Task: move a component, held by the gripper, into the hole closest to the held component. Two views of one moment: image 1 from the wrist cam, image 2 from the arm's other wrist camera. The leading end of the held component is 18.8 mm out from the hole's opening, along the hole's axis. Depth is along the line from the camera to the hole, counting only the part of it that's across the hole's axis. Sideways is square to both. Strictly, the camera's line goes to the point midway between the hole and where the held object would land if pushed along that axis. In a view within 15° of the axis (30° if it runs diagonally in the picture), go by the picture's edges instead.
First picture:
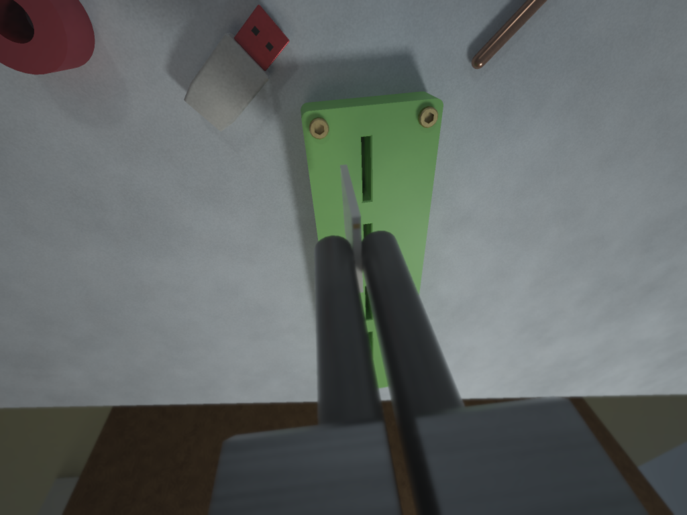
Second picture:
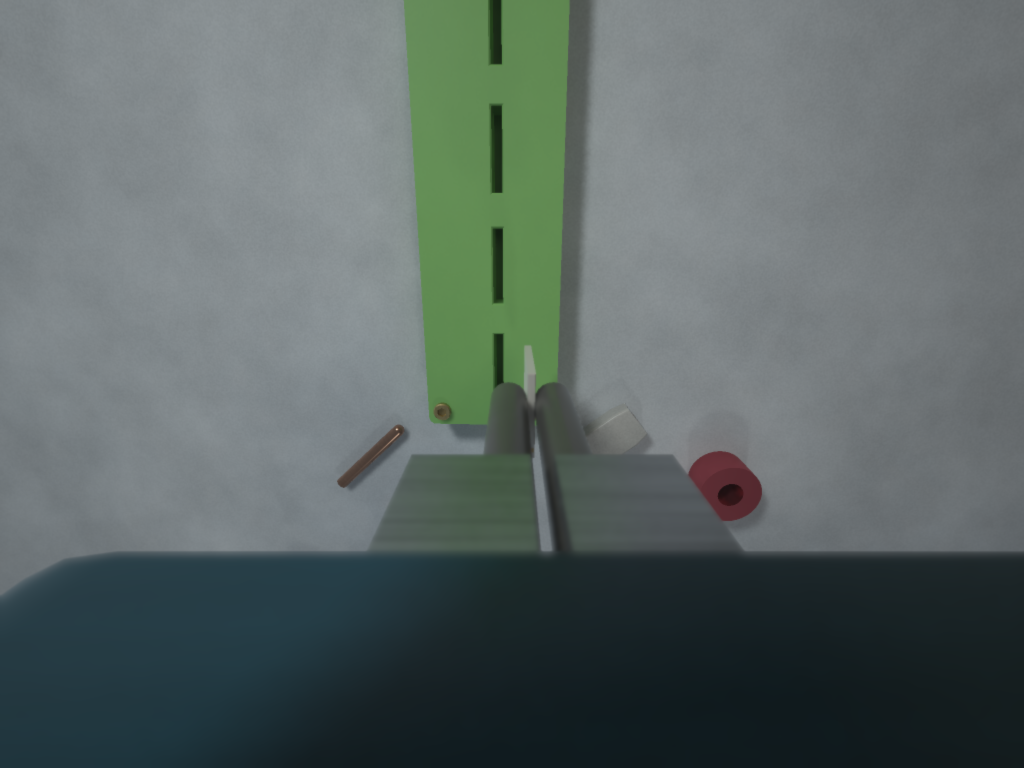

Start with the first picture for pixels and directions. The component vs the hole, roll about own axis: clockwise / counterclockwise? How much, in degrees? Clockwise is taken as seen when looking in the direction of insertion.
0.0 deg

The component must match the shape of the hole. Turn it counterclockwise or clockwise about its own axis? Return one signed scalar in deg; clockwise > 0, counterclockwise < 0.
0.0

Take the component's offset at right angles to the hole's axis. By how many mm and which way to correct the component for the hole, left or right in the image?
11 mm right

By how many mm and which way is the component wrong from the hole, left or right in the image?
11 mm left
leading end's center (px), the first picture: (345, 199)
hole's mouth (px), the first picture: (366, 171)
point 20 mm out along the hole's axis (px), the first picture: (378, 194)
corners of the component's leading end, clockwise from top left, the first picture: (340, 164), (346, 164), (350, 229), (344, 230)
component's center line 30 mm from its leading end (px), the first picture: (357, 253)
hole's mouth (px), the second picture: (498, 368)
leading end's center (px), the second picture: (527, 380)
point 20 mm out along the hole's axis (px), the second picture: (494, 384)
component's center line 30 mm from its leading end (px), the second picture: (530, 414)
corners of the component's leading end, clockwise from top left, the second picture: (524, 345), (530, 345), (530, 414), (523, 414)
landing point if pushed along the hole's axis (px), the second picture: (527, 365)
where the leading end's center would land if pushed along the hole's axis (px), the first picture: (338, 177)
